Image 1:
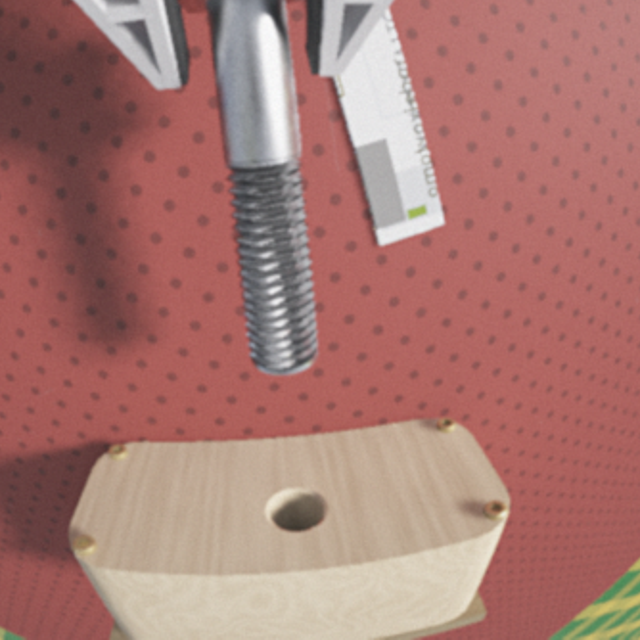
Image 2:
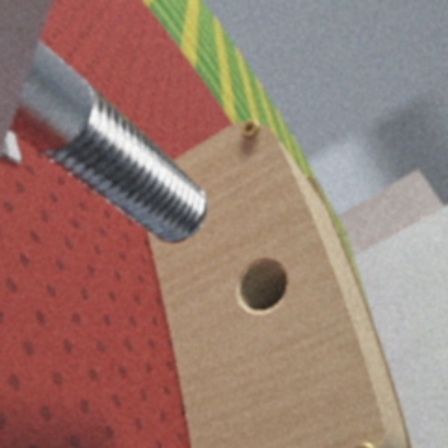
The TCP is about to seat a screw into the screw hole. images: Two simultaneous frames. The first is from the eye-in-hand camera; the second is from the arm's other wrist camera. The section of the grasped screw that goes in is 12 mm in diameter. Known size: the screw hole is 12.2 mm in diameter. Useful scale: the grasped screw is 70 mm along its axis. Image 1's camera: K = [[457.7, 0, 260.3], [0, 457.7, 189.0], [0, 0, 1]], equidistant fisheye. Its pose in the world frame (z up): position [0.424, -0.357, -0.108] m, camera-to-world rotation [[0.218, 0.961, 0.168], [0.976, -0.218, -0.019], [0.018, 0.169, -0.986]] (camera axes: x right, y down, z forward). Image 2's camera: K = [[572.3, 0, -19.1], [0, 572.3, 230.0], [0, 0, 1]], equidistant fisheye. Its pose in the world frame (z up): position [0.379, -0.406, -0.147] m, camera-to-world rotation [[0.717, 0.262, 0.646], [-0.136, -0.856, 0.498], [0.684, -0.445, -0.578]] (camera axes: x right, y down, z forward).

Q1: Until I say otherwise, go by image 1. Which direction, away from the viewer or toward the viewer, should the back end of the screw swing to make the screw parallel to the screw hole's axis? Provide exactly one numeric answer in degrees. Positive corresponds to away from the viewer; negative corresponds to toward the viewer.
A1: 2.0
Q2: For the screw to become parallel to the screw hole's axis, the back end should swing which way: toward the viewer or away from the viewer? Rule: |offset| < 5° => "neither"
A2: neither
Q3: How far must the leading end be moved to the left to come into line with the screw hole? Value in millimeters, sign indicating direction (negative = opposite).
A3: -1
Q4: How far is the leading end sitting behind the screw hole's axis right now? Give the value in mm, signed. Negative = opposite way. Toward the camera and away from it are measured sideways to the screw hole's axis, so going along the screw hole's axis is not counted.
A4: -1
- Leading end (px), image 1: (284, 357)
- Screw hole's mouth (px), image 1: (296, 509)
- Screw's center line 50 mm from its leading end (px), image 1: (251, 55)
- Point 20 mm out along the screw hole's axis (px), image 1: (293, 446)
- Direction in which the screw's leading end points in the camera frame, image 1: [0.11, 0.97, 0.20]
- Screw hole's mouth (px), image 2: (261, 285)
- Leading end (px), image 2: (179, 213)
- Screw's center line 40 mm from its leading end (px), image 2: (32, 93)
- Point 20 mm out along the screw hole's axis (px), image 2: (227, 255)
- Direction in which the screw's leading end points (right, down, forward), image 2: [0.70, 0.37, 0.61]
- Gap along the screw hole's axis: 42 mm
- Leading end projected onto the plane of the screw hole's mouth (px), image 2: (264, 286)
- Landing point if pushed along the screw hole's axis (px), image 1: (294, 511)
